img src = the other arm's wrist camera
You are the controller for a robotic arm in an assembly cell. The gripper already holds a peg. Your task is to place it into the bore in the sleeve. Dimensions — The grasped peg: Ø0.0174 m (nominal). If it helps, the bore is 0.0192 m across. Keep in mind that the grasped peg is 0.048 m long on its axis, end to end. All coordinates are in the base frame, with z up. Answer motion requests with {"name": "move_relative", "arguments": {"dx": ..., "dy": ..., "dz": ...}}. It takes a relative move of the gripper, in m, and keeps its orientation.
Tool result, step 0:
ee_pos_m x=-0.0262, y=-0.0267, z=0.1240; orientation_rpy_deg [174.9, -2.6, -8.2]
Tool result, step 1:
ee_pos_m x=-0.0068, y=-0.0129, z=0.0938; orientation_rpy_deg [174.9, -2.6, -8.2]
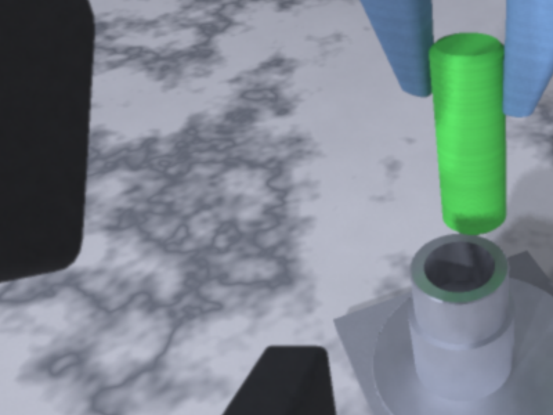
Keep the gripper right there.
{"name": "move_relative", "arguments": {"dx": 0.0000, "dy": 0.0000, "dz": 0.0000}}
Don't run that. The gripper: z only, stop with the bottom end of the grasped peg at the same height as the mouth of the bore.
{"name": "move_relative", "arguments": {"dx": 0.0000, "dy": 0.0000, "dz": -0.0071}}
